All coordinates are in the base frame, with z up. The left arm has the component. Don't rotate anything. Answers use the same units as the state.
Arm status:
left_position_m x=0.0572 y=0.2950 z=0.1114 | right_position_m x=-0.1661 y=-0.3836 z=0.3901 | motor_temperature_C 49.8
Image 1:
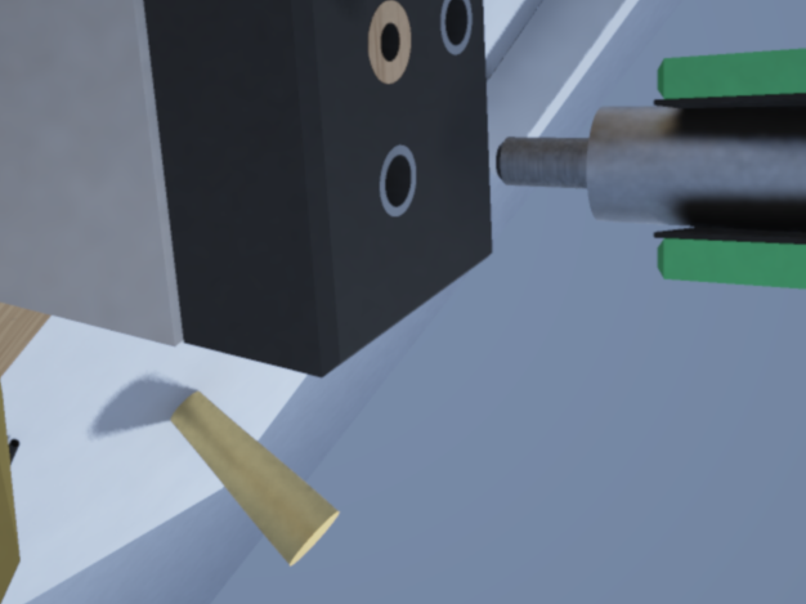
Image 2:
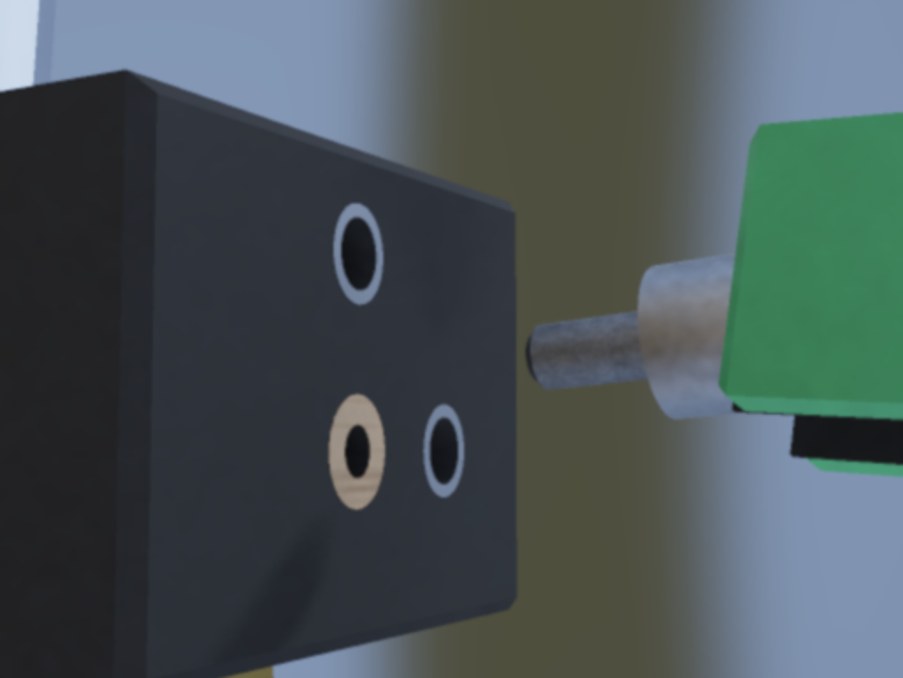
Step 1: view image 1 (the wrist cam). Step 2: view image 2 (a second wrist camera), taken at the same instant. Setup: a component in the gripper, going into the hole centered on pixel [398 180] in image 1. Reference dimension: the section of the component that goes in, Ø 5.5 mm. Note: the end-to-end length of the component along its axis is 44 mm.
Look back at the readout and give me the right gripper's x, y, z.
x=-0.1661 y=-0.3836 z=0.3901
